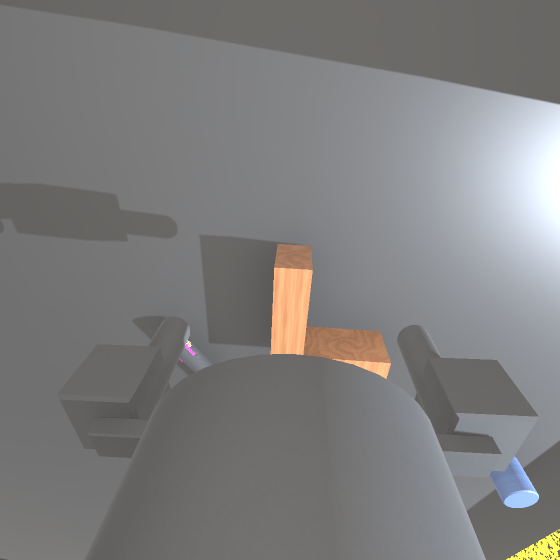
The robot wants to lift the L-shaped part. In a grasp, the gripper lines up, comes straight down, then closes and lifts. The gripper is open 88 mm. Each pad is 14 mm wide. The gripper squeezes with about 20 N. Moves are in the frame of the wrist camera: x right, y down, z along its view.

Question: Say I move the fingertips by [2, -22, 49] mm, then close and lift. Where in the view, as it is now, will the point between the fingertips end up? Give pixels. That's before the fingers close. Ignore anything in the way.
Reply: [292, 279]

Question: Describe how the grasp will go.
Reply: It's held firmly, and lifts cleanly.

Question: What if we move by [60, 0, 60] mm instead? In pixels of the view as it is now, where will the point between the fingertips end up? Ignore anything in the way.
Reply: [386, 315]

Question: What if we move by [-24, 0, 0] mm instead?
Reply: [237, 331]

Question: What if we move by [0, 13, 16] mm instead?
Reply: [291, 352]

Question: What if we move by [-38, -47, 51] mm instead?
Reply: [224, 237]

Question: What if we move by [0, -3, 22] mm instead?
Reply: [290, 317]

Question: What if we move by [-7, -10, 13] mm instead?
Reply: [276, 306]

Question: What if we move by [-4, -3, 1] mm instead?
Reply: [282, 324]

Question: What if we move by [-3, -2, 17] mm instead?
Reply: [284, 321]
